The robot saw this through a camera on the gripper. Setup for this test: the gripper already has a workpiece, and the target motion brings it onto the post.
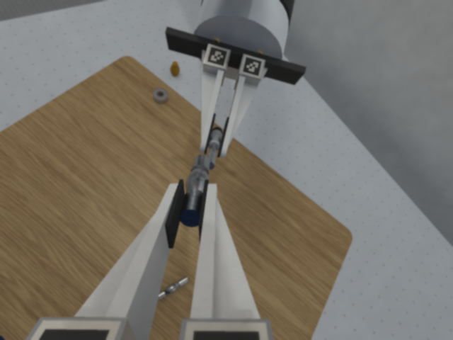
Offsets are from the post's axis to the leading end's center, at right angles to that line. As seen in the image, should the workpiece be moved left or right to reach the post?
Right

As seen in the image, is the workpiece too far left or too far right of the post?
Too far left

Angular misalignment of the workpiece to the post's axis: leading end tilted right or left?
left

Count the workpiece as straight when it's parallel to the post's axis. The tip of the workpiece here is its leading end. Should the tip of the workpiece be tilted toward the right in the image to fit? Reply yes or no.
yes

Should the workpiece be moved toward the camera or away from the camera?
away from the camera

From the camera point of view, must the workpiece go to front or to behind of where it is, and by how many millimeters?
To behind, 1.4 mm

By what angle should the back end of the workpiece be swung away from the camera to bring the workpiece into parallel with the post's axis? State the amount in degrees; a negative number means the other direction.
1

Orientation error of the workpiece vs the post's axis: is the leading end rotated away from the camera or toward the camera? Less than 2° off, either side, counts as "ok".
ok
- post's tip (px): (209, 165)
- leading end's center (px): (201, 161)
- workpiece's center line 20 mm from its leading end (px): (198, 179)
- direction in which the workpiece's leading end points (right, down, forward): [0.01, -0.49, 0.87]
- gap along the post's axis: 0.3 mm
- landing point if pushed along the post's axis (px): (201, 161)
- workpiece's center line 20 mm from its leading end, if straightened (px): (196, 179)
